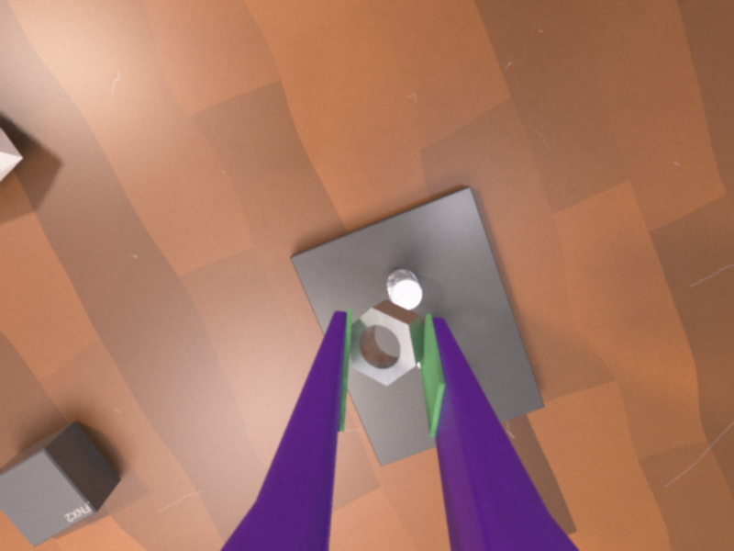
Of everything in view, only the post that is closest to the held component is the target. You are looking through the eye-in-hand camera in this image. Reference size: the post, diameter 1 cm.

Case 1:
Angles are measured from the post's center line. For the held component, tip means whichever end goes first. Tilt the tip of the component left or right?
Left
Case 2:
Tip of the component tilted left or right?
Right
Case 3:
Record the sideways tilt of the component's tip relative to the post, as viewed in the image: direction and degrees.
Right, 26.0°
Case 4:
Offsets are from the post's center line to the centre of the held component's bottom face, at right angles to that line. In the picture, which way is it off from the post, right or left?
left
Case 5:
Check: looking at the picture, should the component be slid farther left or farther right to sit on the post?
Farther right
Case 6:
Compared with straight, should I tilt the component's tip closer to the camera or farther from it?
Closer to the camera.
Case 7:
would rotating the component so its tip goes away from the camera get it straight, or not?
no
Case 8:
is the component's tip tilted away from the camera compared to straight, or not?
yes
